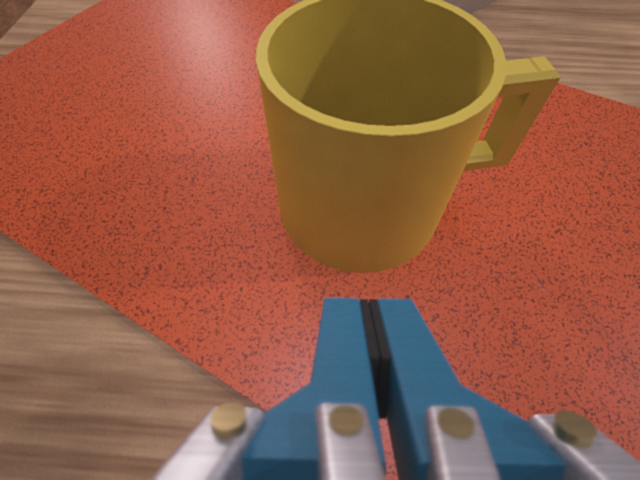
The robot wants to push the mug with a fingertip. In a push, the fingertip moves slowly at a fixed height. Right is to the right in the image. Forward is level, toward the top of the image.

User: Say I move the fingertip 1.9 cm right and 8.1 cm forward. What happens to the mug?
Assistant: It slides, and turns counterclockwise by about 5° (seen from above).

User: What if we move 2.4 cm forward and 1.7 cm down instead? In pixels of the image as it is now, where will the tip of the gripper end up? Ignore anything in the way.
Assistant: [354, 268]

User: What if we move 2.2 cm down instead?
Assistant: [358, 351]
